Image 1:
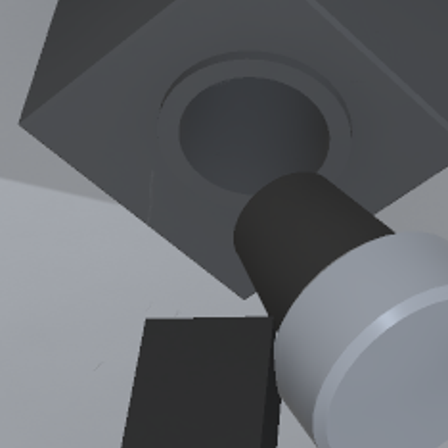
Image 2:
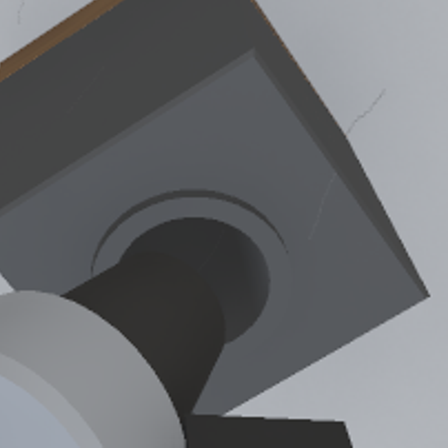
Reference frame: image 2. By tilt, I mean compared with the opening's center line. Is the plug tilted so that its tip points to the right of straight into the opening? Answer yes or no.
yes
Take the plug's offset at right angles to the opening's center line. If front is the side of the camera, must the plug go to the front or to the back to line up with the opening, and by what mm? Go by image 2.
To the back, 4.7 mm.
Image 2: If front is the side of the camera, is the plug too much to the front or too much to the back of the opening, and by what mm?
Too much to the front, 4.7 mm.
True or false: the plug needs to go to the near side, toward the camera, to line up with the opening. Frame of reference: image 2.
False
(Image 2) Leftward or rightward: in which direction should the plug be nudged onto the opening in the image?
Rightward
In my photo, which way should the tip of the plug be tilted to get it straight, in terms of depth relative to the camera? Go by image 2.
Toward the camera
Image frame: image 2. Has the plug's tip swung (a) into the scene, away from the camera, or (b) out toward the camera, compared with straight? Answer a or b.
a
